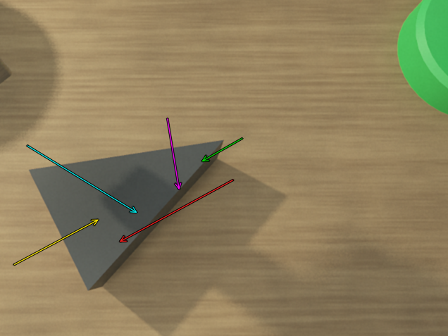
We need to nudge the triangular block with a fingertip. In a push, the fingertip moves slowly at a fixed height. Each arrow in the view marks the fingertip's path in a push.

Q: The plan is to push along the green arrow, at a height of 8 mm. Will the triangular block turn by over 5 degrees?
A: No
